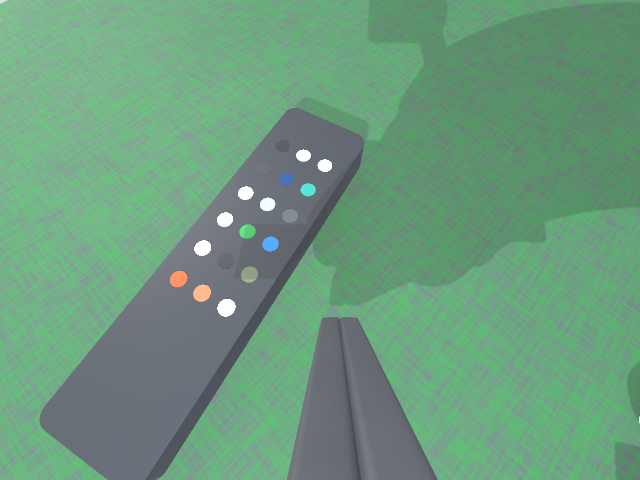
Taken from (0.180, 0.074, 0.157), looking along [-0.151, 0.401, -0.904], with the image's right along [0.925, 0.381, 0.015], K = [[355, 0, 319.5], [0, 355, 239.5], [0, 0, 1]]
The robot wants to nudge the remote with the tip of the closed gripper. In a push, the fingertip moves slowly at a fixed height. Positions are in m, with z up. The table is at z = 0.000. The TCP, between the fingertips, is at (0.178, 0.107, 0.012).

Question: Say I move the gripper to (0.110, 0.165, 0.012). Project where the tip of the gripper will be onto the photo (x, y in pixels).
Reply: (255, 163)

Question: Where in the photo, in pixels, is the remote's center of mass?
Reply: (235, 261)

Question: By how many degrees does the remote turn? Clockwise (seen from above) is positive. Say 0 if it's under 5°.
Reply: -28

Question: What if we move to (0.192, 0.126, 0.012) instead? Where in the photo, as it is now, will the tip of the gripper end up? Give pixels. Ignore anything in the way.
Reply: (386, 295)

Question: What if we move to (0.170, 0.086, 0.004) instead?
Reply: (301, 367)

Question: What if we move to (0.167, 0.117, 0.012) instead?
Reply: (324, 292)

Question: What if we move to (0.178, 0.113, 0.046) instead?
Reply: (352, 284)
